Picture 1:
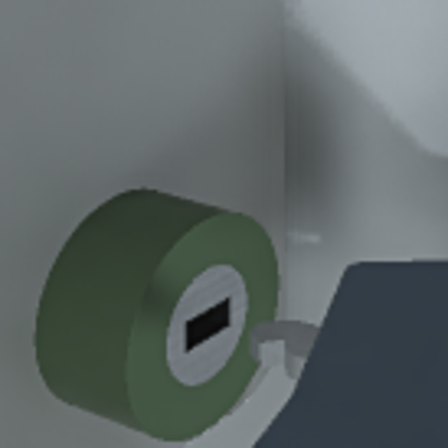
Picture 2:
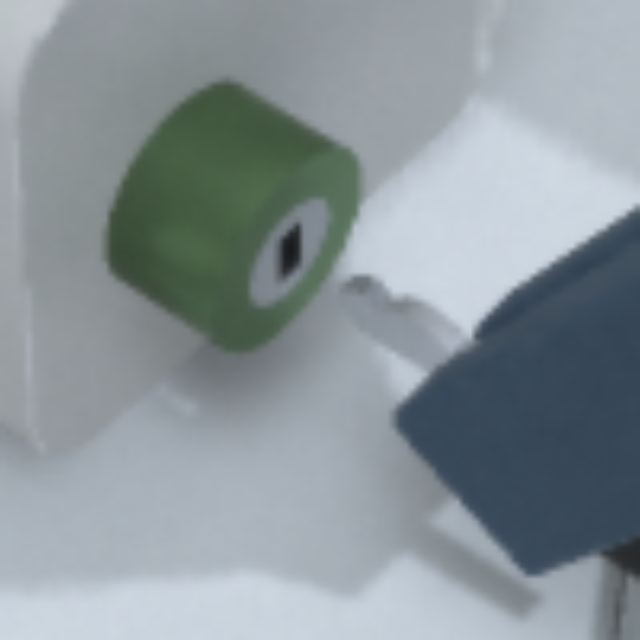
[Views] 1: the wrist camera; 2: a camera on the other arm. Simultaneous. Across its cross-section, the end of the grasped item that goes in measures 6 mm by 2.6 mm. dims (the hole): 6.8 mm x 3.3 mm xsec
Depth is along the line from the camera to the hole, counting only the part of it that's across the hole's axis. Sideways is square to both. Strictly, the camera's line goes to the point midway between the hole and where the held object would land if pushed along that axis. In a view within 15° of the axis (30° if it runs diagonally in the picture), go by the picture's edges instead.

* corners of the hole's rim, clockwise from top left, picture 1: (184, 322), (229, 295), (230, 325), (184, 353)
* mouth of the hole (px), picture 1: (207, 324)

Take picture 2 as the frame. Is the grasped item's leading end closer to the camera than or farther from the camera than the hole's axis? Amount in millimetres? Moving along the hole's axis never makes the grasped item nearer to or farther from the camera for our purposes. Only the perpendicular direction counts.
farther, 0.2 mm
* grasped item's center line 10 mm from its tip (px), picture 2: (429, 339)
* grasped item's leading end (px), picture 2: (344, 288)
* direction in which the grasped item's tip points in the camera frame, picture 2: [-0.76, -0.50, 0.41]

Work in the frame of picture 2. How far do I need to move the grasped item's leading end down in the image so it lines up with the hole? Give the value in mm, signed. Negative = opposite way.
0.0
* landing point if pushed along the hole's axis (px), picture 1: (208, 322)
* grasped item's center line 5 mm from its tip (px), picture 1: (292, 348)
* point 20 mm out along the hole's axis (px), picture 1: (352, 371)
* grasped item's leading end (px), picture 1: (256, 338)
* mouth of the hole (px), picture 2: (289, 252)
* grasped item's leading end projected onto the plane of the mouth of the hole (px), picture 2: (289, 252)
